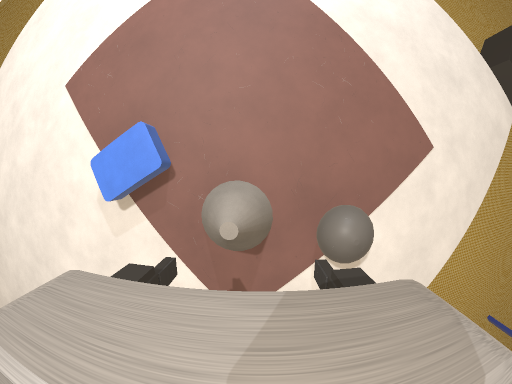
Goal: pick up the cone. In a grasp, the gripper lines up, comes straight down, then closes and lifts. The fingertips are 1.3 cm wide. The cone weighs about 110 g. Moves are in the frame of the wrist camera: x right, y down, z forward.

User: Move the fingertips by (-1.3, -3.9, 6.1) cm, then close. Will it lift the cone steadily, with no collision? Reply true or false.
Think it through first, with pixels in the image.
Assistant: Open fingertips: (183, 203) and (283, 203)
Their height above the table: 4.1 cm
Way in: clear.
The fingers overlap it by 0.8 cm from their tips.
They only catch its edge, so the first finger pushes it aside.
Answer: false
